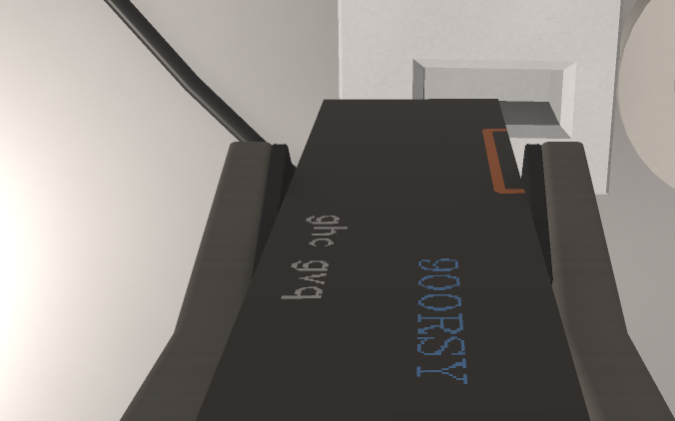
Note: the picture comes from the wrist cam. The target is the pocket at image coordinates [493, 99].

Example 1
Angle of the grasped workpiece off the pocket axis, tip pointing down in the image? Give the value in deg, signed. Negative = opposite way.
-1
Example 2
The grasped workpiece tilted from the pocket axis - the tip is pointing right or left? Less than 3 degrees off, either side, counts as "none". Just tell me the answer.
none
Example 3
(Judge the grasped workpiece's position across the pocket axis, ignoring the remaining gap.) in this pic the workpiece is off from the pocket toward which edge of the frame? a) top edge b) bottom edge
a
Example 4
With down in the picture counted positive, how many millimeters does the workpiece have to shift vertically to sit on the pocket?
4.7 mm
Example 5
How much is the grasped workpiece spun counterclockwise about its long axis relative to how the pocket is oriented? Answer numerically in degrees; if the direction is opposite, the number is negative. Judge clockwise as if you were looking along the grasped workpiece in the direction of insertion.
1
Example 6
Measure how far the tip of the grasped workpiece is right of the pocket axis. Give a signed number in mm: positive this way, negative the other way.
-14.1
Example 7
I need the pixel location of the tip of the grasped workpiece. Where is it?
(411, 130)
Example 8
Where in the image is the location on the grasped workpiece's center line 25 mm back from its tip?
(408, 195)
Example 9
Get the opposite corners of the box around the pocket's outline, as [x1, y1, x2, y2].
[422, 69, 565, 128]
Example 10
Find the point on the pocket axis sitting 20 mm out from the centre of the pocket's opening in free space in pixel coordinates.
(500, 129)
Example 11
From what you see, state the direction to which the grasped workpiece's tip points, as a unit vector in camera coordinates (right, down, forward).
[-0.02, -0.31, 0.95]
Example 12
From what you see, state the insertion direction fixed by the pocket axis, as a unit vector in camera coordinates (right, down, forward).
[-0.01, -0.29, 0.96]
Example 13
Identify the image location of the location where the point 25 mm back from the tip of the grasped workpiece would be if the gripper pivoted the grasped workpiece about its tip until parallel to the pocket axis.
(405, 191)
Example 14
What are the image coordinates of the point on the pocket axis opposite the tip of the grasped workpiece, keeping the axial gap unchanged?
(508, 161)
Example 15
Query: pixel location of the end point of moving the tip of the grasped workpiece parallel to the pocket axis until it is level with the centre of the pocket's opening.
(416, 74)
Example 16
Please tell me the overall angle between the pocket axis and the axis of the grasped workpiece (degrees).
1
